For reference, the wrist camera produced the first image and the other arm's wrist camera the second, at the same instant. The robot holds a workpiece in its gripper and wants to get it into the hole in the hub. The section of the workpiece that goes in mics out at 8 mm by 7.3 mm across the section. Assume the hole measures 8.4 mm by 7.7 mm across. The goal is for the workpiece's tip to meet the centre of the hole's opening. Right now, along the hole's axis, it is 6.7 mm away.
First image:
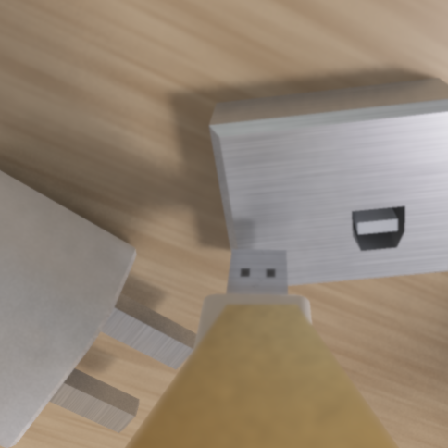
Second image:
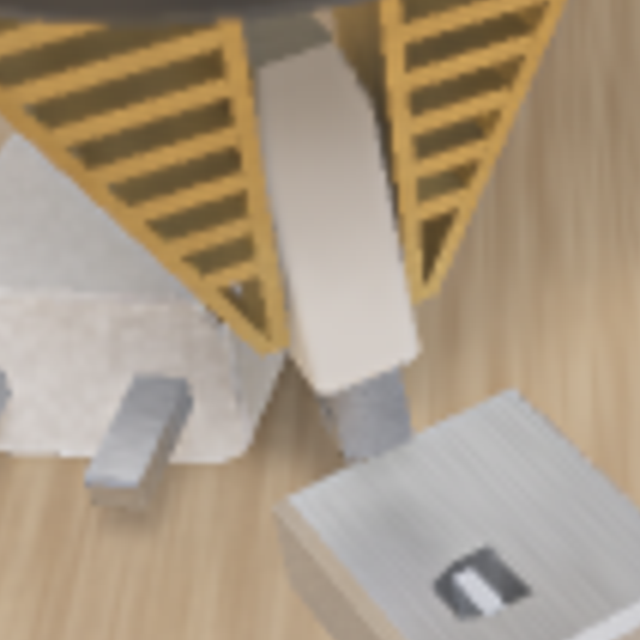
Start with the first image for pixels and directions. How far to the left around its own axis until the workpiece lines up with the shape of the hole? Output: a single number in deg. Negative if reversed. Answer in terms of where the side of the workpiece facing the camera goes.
7
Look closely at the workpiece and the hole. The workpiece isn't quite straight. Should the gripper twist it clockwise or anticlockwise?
anticlockwise
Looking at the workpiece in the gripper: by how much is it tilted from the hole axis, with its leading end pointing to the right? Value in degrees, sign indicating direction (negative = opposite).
1
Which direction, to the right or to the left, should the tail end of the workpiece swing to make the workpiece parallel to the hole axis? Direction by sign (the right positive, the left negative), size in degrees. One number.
1
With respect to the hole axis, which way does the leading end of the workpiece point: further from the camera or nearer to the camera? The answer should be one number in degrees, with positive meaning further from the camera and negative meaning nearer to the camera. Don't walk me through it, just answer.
-2
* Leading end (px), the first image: (259, 268)
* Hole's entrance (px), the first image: (378, 229)
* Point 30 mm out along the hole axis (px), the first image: (440, 378)
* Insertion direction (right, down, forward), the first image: [0.01, -0.44, 0.90]
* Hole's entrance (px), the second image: (478, 585)
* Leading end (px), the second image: (367, 433)
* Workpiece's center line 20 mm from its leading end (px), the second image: (332, 279)
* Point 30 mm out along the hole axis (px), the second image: (445, 351)
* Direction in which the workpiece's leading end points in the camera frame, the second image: [0.09, 0.75, 0.65]
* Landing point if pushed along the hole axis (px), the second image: (376, 481)
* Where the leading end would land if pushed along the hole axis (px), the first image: (259, 244)
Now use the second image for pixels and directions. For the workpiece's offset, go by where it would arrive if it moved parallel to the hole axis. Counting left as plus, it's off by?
8.6 mm
